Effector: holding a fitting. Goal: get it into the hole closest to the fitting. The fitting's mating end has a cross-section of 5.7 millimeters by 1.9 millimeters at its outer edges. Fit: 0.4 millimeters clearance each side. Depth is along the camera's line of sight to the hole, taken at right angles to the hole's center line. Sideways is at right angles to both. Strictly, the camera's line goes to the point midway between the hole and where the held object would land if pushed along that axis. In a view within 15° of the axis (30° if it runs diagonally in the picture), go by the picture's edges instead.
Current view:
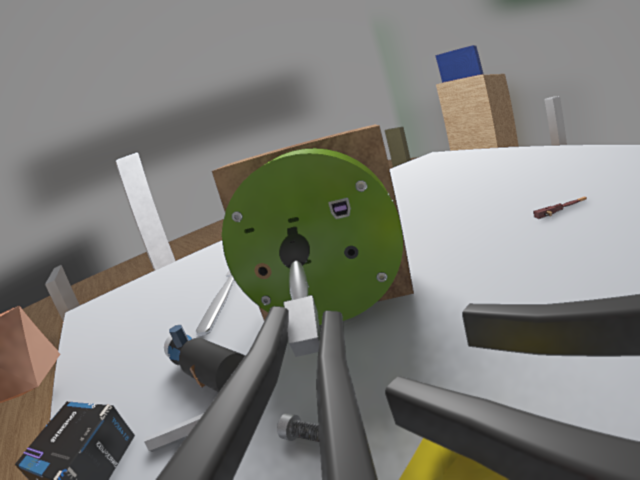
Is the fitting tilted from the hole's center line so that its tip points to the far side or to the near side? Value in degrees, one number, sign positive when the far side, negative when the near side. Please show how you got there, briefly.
Tip at (292, 228)
50 mm back along its center line: (299, 293)
If it were straight, that would be at (273, 266)
The difference has a component of 15.9 px to the far side
At about 2.15 px/mm, that's 15.9 / 2.15 = 7.4 mm
Its tail end leans asin(7.4 / 50) = 9° that way, so its tip points to the near side
=> -9
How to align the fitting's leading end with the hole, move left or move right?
Left
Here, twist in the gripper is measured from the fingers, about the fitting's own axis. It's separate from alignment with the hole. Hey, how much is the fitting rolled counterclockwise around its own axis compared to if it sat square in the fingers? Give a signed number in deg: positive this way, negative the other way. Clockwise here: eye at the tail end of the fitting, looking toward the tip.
13
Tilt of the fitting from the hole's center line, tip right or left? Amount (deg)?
Left, 18°
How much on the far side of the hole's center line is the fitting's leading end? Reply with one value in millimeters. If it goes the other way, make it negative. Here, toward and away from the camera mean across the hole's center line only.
2.3
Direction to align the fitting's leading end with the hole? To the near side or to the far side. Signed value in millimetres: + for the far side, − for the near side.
-2.3
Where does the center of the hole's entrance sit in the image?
(293, 219)
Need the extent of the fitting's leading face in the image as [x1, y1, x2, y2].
[286, 226, 297, 230]
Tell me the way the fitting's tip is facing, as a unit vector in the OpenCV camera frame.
[-0.12, -0.56, 0.82]
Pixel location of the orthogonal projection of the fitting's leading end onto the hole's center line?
(291, 223)
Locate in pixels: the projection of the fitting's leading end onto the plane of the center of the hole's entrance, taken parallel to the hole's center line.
(293, 224)
